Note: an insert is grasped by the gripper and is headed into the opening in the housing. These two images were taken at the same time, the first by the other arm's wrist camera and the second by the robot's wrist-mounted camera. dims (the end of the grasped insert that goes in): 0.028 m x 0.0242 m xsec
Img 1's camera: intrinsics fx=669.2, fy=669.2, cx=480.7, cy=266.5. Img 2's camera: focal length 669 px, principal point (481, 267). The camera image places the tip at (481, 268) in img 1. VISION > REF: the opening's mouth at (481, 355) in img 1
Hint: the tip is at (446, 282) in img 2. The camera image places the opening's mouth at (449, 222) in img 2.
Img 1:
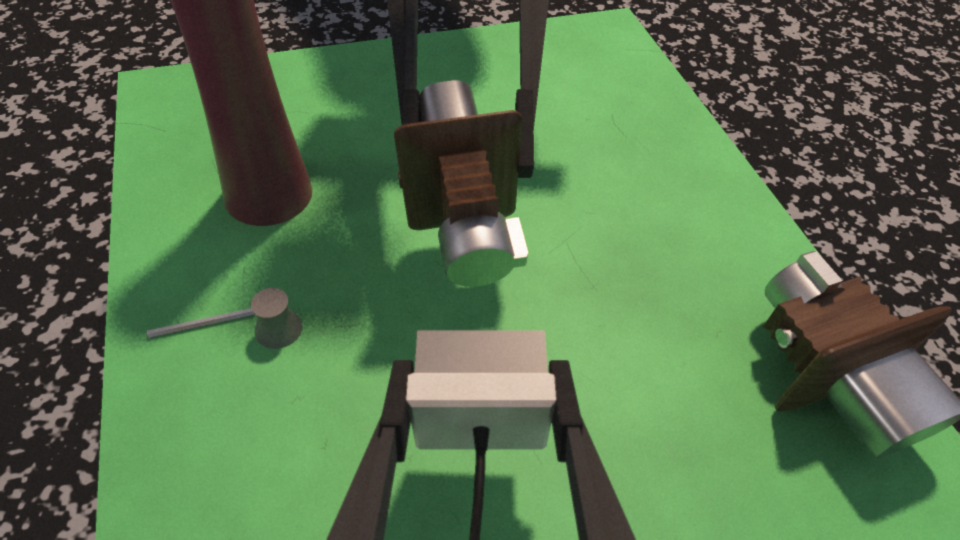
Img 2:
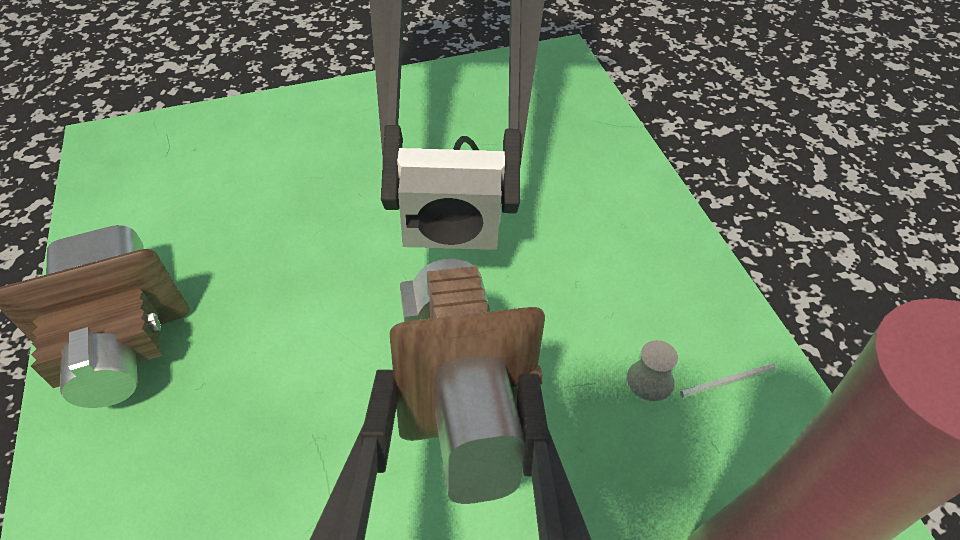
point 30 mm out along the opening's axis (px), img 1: (481, 276)
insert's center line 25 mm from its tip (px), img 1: (467, 209)
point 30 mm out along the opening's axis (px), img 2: (446, 284)
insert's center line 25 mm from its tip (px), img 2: (458, 339)
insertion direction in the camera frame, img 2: [0.00, -0.76, 0.65]
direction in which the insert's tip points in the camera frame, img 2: [-0.18, -0.70, 0.69]
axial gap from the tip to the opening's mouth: 0.0314 m
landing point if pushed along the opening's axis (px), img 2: (449, 217)
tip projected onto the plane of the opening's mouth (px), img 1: (481, 351)

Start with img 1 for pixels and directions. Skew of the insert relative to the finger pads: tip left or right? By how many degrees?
11° right

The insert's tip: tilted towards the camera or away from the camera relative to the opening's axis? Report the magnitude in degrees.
5° away

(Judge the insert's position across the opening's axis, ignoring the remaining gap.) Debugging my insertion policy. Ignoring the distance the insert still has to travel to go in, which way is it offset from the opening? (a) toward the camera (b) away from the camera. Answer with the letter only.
a

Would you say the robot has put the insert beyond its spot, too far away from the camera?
No

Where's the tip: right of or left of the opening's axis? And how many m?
0.0000 m

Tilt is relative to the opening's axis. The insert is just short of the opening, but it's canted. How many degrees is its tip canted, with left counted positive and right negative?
-11°

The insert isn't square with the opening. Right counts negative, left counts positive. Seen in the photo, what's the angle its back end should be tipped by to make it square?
-11°
